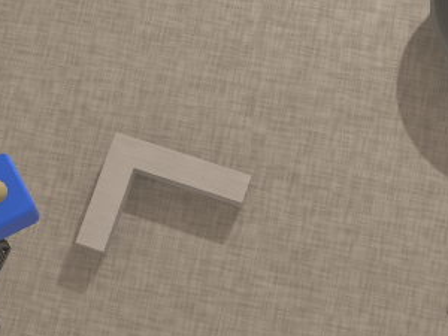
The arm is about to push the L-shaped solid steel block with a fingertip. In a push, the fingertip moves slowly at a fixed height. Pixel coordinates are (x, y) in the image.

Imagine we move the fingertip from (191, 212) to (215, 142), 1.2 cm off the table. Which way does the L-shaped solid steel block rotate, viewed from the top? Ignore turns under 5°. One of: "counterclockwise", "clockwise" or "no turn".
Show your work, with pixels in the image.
In the image, it goes mostly up.
The center of mass is at (151, 184).
The push's line passes right of the center of mass.
Pushing up, right of the center of mass, turns it counterclockwise.
Answer: counterclockwise
